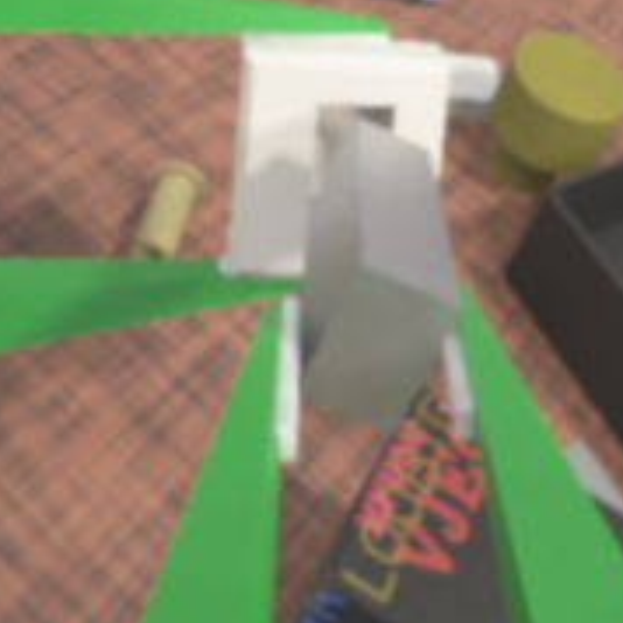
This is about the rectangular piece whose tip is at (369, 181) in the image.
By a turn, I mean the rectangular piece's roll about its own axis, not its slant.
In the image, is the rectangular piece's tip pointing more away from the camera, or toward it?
Away
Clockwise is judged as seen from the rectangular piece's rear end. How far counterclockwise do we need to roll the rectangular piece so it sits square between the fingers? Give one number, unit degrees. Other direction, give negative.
+31
